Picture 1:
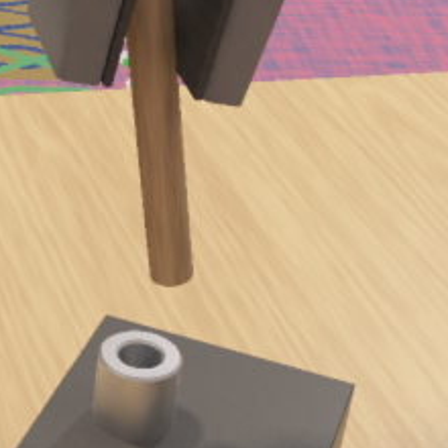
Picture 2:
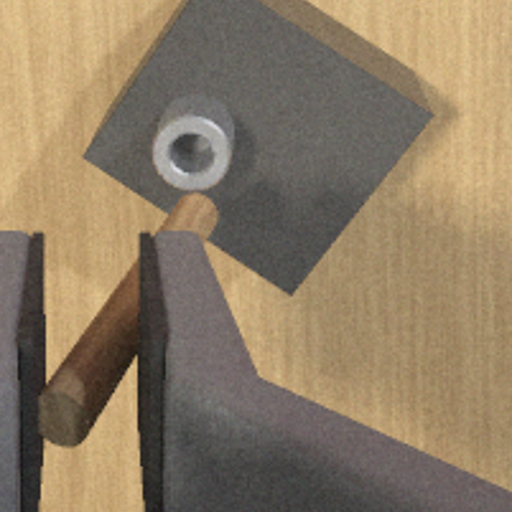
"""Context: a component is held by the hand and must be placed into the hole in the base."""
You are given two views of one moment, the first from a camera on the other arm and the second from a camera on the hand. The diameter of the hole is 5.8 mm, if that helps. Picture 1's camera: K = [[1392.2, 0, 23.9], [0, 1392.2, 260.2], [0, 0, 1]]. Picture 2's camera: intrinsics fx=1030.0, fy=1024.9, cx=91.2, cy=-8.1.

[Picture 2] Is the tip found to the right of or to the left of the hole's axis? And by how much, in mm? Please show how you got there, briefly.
Tip at (196, 213), hole at (190, 154)
Gap along the axis ≈ 14.1 mm
Pushed straight in, it lands at (204, 172)
Its miss has a component of 17.5 px to the right
Scale that way ≈ 7.31 px/mm
Offset = 17.5 / 7.31 = 2.4 mm
So: Right, 2.4 mm
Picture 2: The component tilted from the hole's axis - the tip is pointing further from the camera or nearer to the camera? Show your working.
Tip at (196, 213)
30 mm back along its center line: (114, 337)
If it were straight, that would be at (172, 339)
The difference has a component of 16.1 px further from the camera
At about 9.15 px/mm, that's 16.1 / 9.15 = 1.8 mm
Its back end leans asin(1.8 / 30) = 3° that way, so its tip points nearer to the camera
So: Nearer
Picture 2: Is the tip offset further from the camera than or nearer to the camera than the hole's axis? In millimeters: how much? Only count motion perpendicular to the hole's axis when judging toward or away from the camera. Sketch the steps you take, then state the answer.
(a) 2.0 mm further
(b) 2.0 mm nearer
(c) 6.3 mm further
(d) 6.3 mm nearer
Picture 2: tip at (196, 213), hole at (190, 154)
Picture 1: tip at (171, 273), hole at (140, 353)
Let g be the gap along the axis, d the offset away from picture 2's camera, and s the offset to the right in picture 2
s ≈ 2.4 mm
In picture 2 it looks 6.9 mm out along the axis: 0.36 g + 0.93 d - 0.02 s = 6.9
In picture 1 it looks 10.4 mm out along the axis: 0.81 g - 0.58 d + 0.07 s = 10.4
Solving: g = 14.1 mm, d = 2.0 mm
So: a
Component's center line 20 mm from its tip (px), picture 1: (159, 136)
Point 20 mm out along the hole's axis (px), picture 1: (156, 223)
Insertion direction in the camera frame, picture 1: [-0.05, 0.84, 0.54]
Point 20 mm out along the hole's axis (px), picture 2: (176, 213)
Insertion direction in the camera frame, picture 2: [0.18, -0.20, 0.96]
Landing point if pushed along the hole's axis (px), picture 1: (159, 364)
